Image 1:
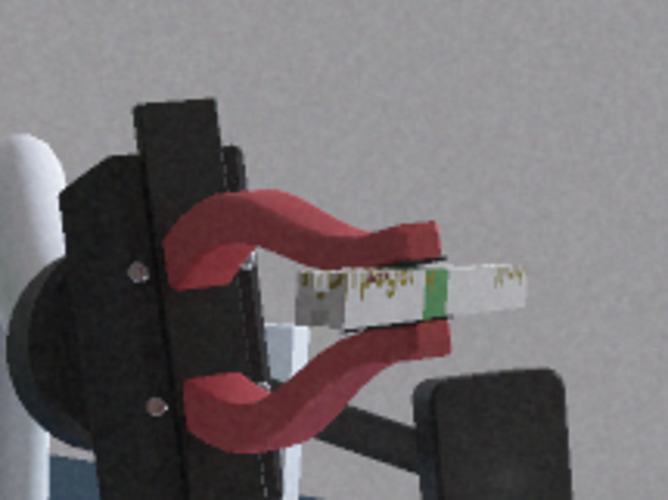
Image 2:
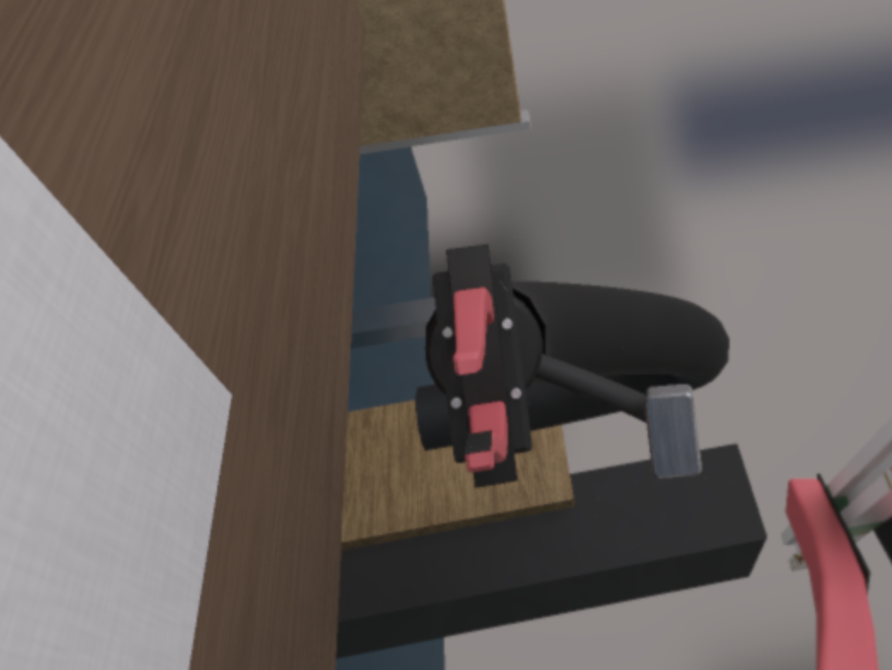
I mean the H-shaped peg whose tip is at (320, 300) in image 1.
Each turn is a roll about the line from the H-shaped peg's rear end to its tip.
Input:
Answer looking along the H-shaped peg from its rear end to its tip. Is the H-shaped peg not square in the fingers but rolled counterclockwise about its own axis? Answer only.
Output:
yes
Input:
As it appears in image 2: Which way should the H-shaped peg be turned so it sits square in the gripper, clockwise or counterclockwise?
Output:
clockwise
